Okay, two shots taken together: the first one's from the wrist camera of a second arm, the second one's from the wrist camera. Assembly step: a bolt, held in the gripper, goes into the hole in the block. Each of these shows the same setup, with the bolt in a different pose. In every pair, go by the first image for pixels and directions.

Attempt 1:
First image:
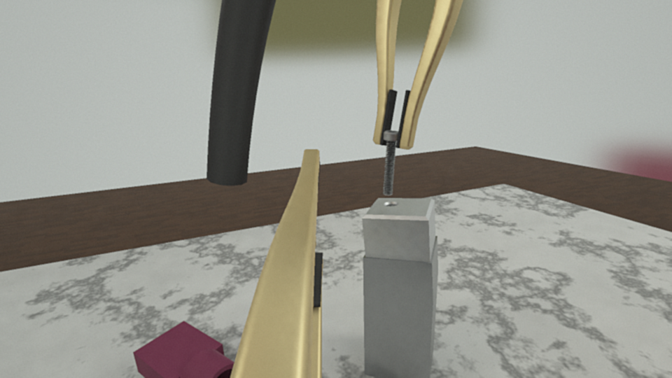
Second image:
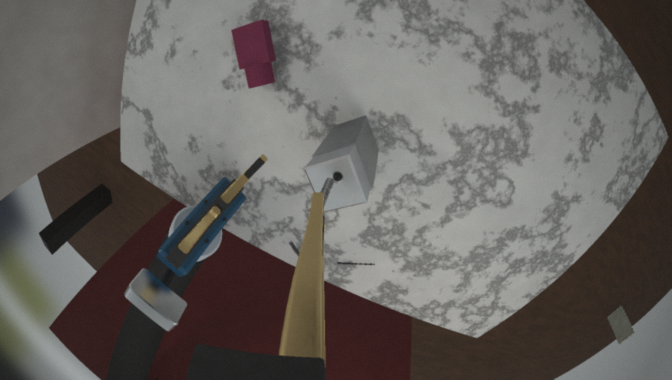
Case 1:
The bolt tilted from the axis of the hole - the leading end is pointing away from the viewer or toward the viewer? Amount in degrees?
5.1° away
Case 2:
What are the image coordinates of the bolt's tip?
x=387, y=193
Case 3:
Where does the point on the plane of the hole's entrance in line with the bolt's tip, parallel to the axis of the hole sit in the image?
x=388, y=205
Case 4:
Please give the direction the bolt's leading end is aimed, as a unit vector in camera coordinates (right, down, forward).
[-0.01, 0.93, 0.36]

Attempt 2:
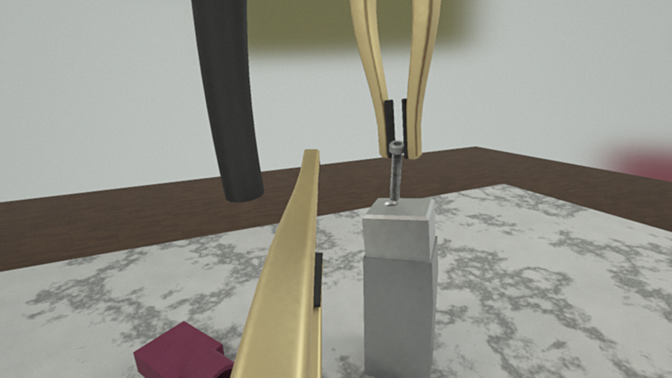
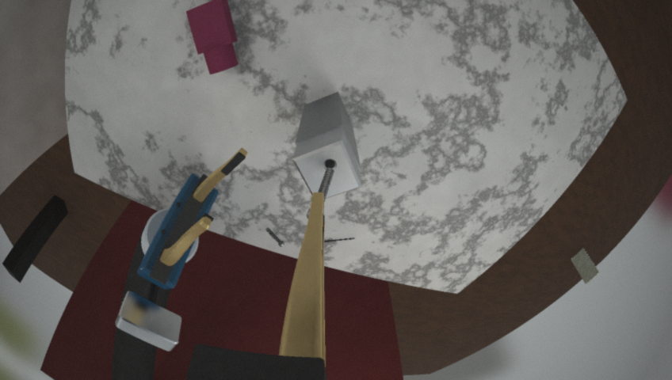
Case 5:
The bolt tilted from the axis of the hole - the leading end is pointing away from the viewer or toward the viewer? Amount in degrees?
19.7° away
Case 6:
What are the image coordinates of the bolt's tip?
x=394, y=199
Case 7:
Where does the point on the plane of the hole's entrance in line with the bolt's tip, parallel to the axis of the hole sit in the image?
x=394, y=204
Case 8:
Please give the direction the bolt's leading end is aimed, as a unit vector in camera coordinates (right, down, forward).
[0.06, 0.81, 0.58]

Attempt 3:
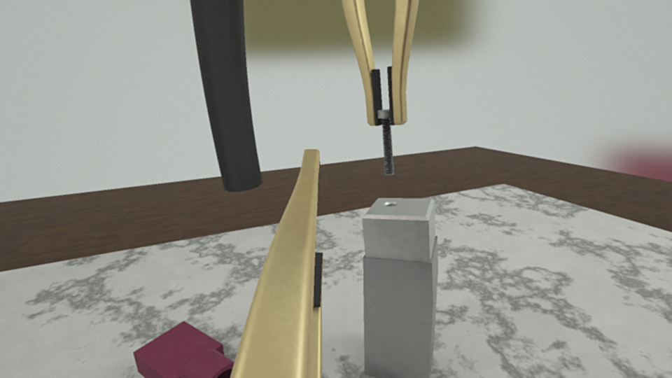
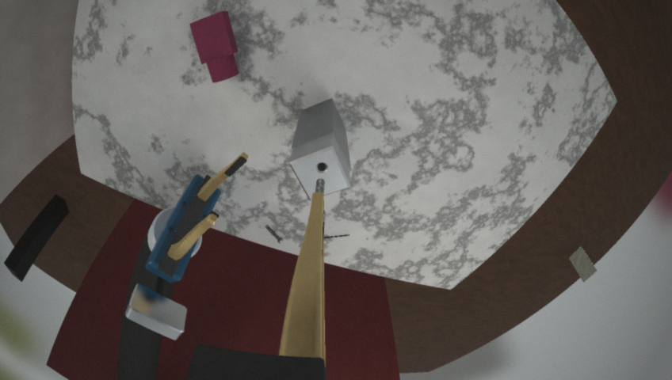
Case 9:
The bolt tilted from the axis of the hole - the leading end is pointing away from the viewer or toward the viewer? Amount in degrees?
0.0°
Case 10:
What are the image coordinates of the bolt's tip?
x=389, y=173
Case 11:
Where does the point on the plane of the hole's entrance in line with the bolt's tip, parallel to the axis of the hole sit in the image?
x=391, y=203
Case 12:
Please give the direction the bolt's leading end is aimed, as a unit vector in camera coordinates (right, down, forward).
[0.10, 0.96, 0.26]

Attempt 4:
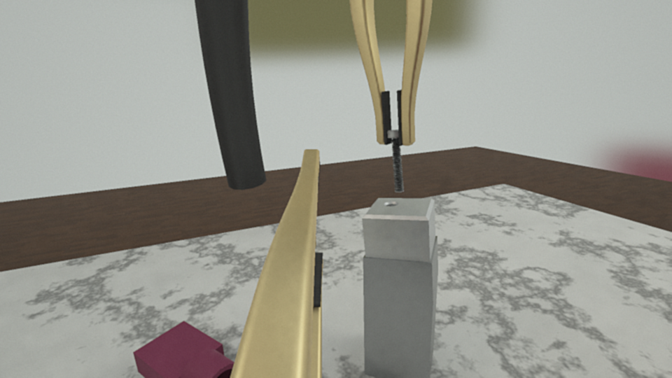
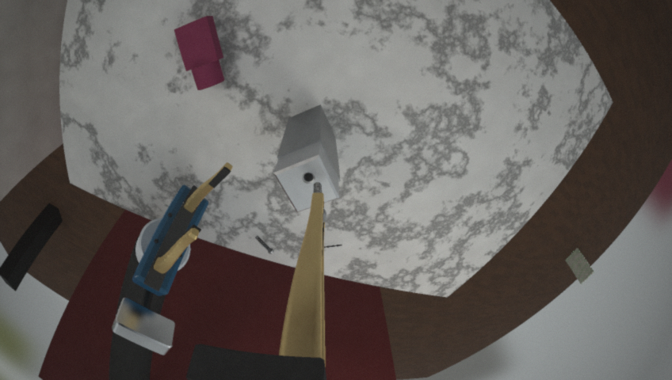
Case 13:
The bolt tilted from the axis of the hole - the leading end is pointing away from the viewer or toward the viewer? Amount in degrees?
4.2° toward
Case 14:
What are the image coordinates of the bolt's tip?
x=399, y=191
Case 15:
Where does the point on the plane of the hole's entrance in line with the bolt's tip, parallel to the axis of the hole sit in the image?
x=399, y=201
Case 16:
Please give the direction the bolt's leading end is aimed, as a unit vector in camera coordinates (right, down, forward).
[0.11, 0.98, 0.19]

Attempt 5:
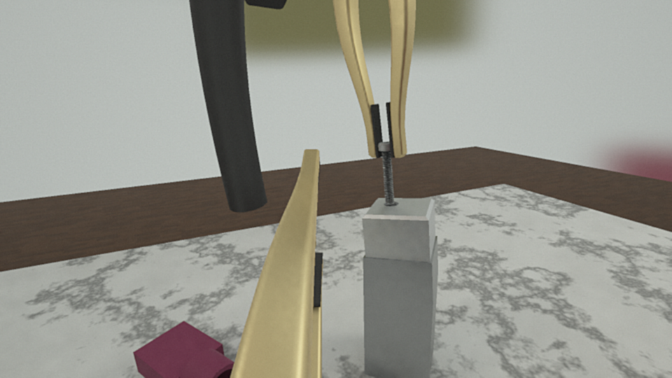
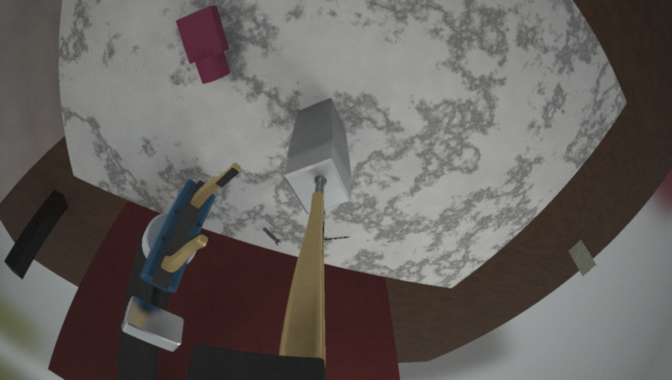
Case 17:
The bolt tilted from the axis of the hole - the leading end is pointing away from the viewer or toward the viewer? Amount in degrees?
0.0°
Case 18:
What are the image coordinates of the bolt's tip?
x=389, y=203
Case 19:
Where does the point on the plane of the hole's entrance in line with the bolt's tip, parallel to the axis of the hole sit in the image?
x=389, y=203
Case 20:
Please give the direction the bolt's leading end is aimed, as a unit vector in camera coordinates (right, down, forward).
[0.11, 0.96, 0.26]

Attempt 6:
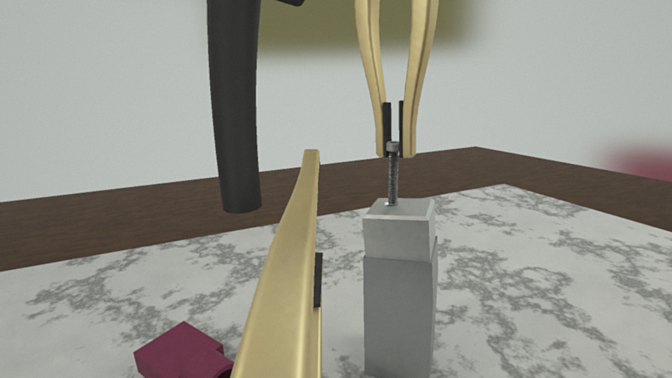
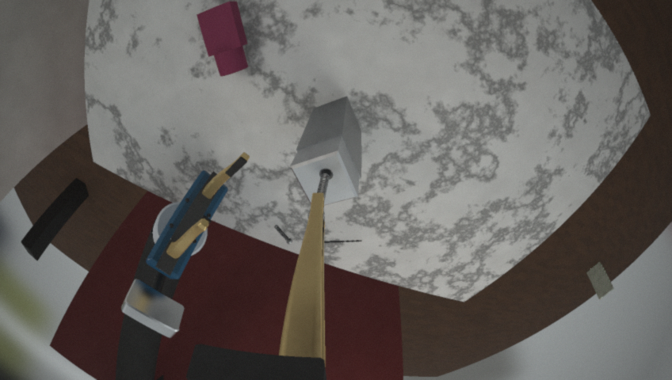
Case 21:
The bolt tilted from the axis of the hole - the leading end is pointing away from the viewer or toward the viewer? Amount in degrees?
3.8° away
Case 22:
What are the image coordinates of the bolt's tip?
x=392, y=203
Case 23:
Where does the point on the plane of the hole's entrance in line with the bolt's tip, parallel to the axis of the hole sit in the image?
x=392, y=204
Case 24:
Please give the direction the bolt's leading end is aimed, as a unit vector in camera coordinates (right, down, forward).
[0.03, 0.94, 0.33]
